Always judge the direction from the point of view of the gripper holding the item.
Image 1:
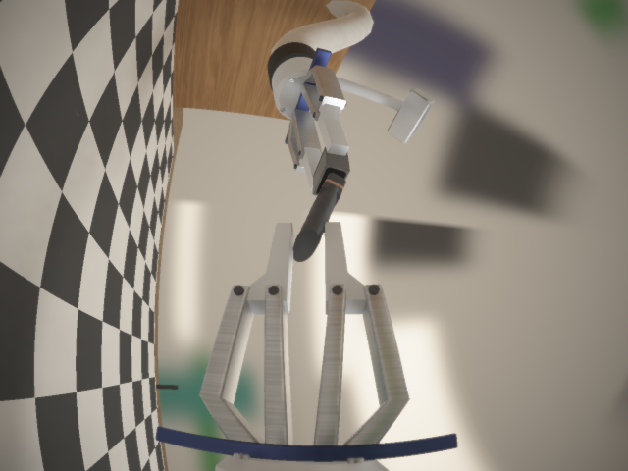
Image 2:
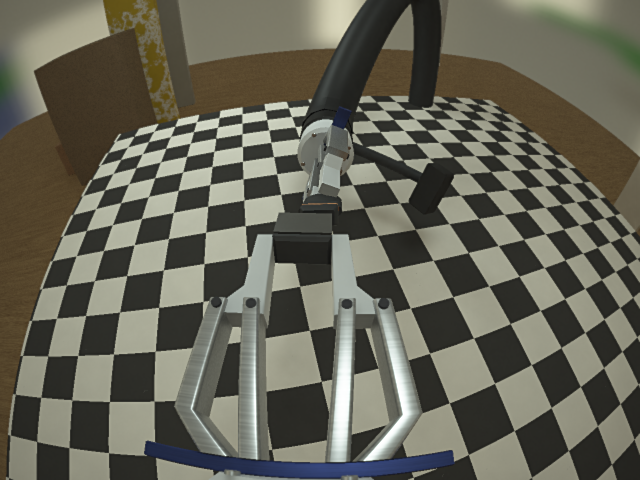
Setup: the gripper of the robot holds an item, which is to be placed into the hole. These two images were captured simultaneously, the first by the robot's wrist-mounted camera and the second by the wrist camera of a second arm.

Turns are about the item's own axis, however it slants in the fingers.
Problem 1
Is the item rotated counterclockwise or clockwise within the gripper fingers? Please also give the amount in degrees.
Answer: 24° clockwise
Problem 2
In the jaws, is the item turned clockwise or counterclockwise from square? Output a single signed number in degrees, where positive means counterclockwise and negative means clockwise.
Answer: -24
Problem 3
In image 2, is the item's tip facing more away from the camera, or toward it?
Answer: Toward
